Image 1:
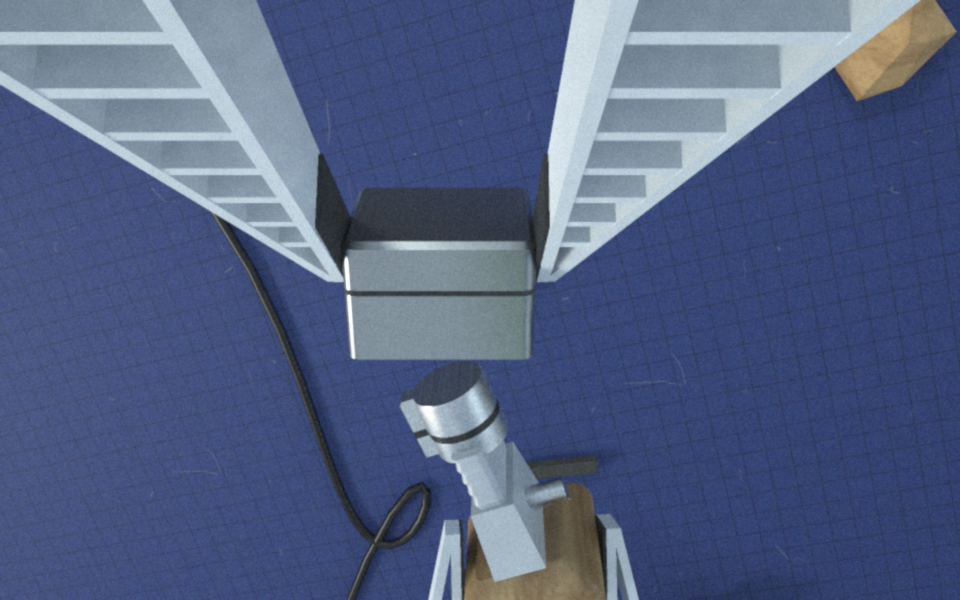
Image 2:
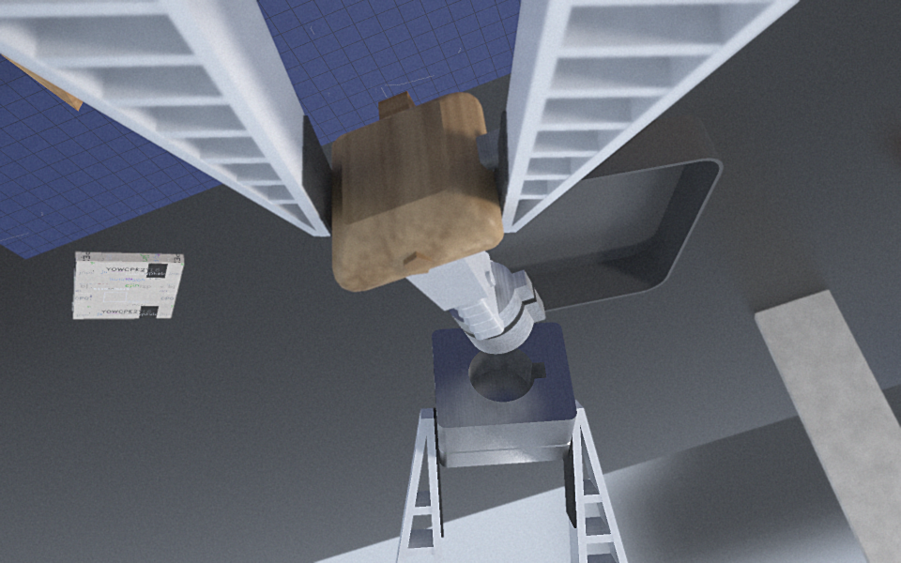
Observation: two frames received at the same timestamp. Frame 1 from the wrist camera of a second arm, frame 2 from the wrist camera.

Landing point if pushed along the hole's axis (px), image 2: (499, 362)
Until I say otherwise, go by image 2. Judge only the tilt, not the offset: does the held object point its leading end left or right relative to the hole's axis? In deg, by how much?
21.2° right
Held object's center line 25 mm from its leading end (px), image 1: (488, 468)
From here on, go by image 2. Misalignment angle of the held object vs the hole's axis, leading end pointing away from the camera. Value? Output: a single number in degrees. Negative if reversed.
4.3
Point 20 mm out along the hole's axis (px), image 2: (504, 329)
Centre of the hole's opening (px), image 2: (501, 372)
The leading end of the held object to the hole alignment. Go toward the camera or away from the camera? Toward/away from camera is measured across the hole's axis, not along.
Toward
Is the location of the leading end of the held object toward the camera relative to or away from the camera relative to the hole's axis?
Away
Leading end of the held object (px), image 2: (502, 325)
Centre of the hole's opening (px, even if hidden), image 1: (443, 321)
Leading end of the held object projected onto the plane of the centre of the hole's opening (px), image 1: (445, 313)
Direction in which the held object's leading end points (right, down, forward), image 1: [-0.37, -0.83, -0.42]
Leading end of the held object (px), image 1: (446, 382)
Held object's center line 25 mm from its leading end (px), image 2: (465, 269)
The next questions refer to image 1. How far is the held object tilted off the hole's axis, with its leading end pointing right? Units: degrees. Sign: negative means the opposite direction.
-21.6
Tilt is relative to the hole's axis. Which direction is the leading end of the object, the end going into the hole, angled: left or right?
left
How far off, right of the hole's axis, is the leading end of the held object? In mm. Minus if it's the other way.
0.4
